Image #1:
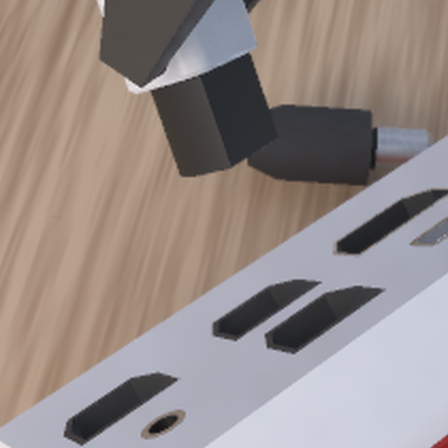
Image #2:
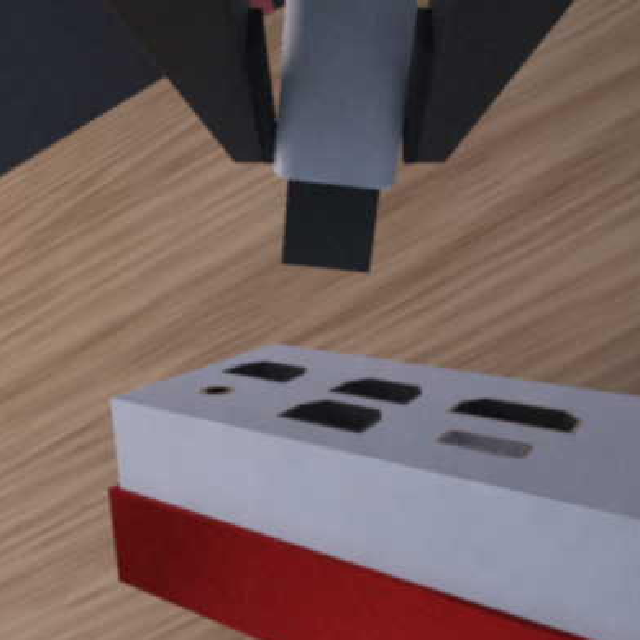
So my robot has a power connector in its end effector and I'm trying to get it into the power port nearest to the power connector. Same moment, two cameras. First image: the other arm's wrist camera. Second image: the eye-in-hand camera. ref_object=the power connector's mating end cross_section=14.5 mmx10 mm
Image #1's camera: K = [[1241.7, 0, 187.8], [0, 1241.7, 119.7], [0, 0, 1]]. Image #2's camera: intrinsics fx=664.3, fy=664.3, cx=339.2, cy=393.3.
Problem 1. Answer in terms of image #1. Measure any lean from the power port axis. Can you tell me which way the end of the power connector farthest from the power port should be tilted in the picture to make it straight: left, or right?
Left
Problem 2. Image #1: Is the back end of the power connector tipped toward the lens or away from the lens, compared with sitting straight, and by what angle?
Away from the lens, 3°
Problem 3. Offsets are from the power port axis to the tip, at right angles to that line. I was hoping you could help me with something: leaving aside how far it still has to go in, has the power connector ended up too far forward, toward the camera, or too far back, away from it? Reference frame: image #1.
forward
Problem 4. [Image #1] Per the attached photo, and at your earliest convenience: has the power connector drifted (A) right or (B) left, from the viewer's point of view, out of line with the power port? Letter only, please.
B
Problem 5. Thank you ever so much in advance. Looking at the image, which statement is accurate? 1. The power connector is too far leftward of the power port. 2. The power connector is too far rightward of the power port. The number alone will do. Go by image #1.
1
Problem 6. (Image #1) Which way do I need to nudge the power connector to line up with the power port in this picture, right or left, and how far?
Right, 1.8 mm
